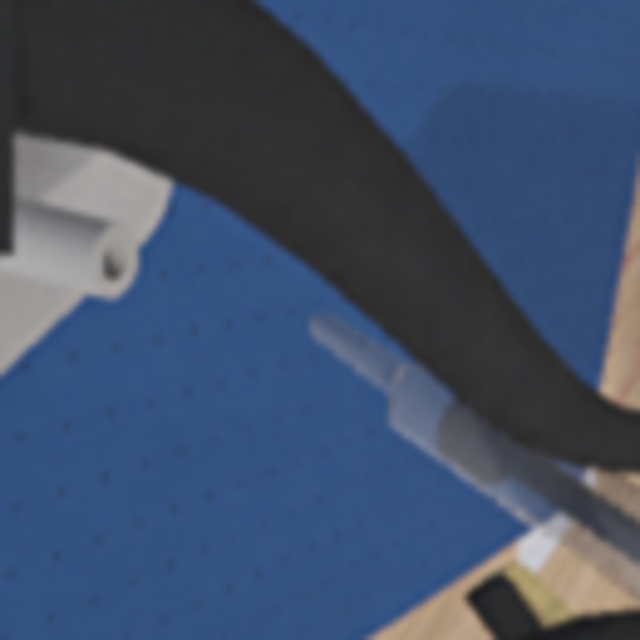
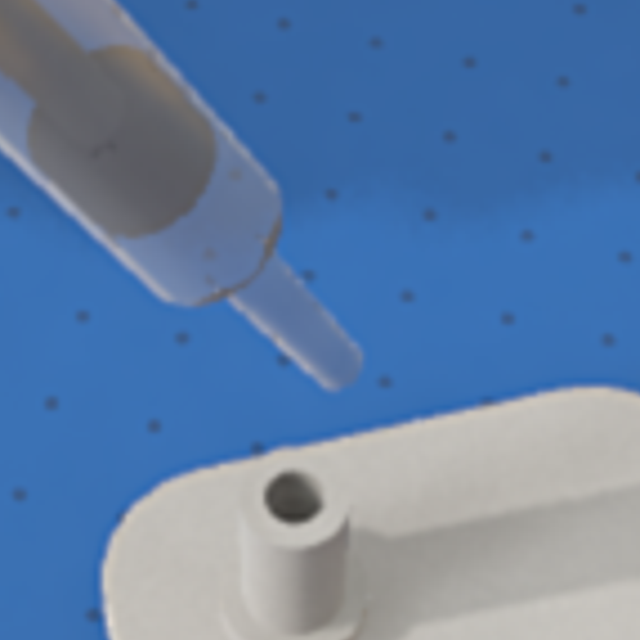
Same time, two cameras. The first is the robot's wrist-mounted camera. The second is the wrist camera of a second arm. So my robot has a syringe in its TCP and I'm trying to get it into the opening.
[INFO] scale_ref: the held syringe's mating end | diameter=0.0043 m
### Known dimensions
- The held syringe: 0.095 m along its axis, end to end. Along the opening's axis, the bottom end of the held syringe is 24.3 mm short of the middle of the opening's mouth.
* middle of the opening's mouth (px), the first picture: (115, 261)
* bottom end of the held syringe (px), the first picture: (321, 325)
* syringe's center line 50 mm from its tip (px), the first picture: (614, 526)
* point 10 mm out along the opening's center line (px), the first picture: (194, 281)
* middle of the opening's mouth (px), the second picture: (294, 497)
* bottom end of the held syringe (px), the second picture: (339, 366)
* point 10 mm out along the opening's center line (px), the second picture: (295, 434)
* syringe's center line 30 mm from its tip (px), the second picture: (117, 137)
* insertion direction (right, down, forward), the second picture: [-0.04, 0.46, 0.89]
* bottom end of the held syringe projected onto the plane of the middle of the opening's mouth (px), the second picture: (332, 529)
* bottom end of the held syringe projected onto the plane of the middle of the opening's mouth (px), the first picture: (132, 275)
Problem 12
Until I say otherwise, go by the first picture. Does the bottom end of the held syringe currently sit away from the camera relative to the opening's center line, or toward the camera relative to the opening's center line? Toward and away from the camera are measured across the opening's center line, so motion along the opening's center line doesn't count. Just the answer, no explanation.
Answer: away
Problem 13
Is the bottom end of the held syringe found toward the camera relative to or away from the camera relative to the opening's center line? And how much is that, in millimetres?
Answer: away, 4.0 mm
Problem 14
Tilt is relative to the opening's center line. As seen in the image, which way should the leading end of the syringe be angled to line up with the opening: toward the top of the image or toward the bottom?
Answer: bottom
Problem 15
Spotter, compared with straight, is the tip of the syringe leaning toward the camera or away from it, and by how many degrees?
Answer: Away from the camera, 22°
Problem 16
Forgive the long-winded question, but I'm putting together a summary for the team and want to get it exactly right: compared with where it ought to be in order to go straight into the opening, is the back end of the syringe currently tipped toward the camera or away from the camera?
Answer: Toward
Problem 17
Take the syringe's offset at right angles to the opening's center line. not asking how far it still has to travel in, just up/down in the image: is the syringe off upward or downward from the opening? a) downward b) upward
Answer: a
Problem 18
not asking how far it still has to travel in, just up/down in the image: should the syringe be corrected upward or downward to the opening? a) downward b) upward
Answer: b
